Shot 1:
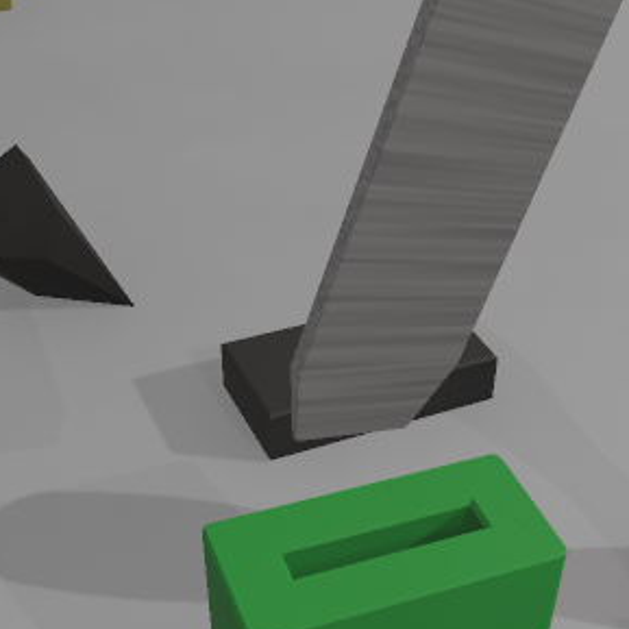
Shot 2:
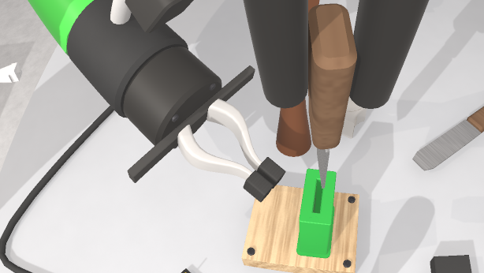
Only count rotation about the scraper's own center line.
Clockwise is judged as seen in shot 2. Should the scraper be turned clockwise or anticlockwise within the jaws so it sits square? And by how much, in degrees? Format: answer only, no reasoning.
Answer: Clockwise, 7.2°

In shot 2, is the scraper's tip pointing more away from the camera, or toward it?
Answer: Away
